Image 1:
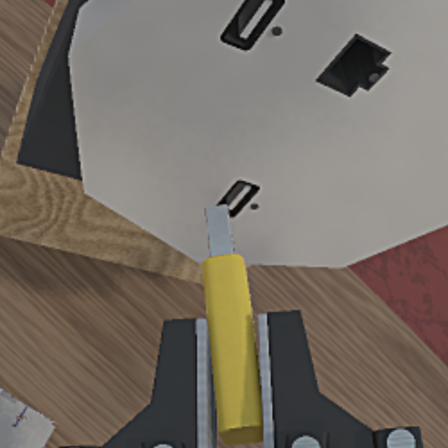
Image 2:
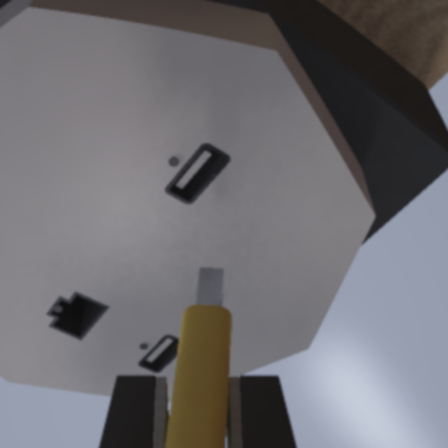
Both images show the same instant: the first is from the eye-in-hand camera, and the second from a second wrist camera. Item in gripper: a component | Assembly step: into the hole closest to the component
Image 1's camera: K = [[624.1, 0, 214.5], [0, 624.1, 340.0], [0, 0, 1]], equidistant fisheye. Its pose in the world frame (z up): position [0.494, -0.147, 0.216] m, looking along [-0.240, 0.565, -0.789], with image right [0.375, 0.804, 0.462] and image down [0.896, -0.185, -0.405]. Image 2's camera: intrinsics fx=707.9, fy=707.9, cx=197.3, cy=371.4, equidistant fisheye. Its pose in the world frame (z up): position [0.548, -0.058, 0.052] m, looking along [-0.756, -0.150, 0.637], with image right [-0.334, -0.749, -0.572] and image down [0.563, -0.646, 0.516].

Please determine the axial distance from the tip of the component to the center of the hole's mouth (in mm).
17.1
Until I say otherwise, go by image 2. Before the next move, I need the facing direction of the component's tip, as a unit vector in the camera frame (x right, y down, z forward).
[0.07, -0.70, 0.71]
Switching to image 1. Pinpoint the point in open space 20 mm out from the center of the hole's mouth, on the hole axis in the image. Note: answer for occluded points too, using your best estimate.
(239, 268)
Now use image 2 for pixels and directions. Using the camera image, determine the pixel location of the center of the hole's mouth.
(197, 174)
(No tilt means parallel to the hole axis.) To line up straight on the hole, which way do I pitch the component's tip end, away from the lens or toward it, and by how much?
Toward the lens, 5.9°
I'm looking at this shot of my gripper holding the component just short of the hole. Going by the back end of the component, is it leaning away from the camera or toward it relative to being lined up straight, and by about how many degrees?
Toward the camera, 5.9°
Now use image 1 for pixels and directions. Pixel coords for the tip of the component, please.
(219, 220)
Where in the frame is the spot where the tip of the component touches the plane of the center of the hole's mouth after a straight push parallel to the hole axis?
(217, 160)
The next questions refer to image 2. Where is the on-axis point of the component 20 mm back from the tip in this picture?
(204, 369)
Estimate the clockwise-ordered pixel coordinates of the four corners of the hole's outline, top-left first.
(205, 145), (227, 158), (189, 202), (167, 190)
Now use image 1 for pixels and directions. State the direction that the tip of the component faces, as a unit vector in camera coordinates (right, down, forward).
[-0.10, -0.93, 0.36]
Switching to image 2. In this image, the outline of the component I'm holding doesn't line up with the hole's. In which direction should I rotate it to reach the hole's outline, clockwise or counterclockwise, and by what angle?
Clockwise, 34.9°.
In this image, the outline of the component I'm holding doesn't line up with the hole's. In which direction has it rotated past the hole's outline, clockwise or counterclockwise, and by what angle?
Counterclockwise, 34.9°.
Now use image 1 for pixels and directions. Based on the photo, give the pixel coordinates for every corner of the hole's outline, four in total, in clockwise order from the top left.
(239, 181), (257, 187), (232, 216), (214, 211)
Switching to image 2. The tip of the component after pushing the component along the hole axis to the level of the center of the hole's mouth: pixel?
(210, 233)
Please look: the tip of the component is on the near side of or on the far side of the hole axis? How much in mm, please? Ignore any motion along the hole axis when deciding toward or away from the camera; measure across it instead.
14.5 mm to the far side
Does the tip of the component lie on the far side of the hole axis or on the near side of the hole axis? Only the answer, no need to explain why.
Far side
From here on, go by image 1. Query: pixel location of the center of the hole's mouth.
(235, 199)
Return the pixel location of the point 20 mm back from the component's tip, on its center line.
(229, 307)
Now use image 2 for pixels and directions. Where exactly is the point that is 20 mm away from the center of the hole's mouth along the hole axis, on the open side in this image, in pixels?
(196, 243)
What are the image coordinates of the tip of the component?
(211, 293)
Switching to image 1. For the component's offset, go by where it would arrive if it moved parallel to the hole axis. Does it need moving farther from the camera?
Yes.
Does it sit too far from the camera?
No.
